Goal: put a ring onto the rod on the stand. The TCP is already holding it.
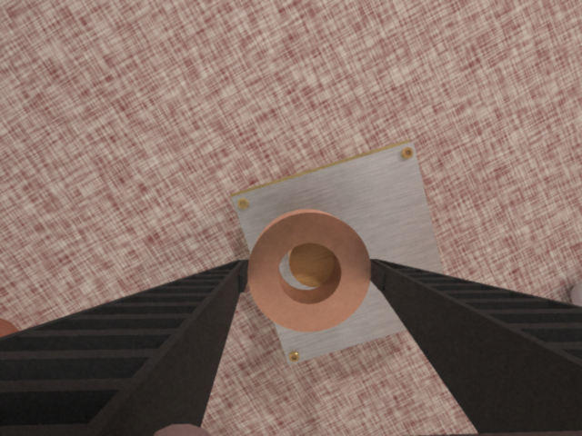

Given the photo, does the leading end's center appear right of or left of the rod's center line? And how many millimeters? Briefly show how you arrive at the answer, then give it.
Leading end at (306, 263), rod at (315, 262)
Gap along the axis ≈ 1.3 mm
Pushed straight on, it lands at (306, 262)
Its miss has a component of 9.0 px left
Scale that way ≈ 2.19 px/mm
Offset = 9.0 / 2.19 = 4.1 mm
So: Left, 4.1 mm
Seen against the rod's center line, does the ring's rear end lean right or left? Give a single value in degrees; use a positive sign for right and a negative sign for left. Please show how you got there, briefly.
Leading end at (306, 263)
10 mm back along its center line: (308, 270)
If it were straight, that would be at (308, 270)
The difference has a component of 0.1 px right
At about 2.42 px/mm, that's 0.1 / 2.42 = 0.0 mm
Its rear end leans asin(0.0 / 10) = 0° that way
So: 0
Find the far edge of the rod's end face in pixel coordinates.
(323, 285)
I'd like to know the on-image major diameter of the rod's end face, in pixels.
53 px
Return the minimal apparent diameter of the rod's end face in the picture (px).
51 px
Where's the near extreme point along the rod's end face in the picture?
(307, 237)
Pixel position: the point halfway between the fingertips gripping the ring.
(307, 267)
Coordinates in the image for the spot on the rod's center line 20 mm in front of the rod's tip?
(322, 278)
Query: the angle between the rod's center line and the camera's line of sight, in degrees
19°
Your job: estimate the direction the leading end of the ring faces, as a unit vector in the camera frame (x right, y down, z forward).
[-0.03, -0.13, 0.99]
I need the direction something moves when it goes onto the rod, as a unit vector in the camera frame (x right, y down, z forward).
[-0.03, -0.14, 0.99]
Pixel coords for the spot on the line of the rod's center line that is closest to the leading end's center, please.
(316, 262)
